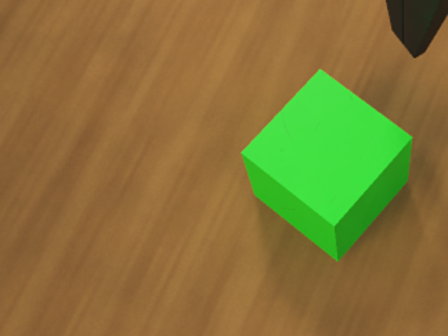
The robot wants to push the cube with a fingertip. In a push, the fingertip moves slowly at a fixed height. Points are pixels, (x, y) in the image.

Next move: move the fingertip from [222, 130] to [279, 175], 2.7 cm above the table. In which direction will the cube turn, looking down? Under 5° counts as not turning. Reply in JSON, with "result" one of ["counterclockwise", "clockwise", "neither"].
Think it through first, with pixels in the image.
In the image, it goes mostly right.
The center of mass is at [329, 167]. Projected to the push's height, it's at [328, 161].
The push's line passes below the center of mass.
Pushing right, below the center of mass, turns it counterclockwise.
Answer: {"result": "counterclockwise"}
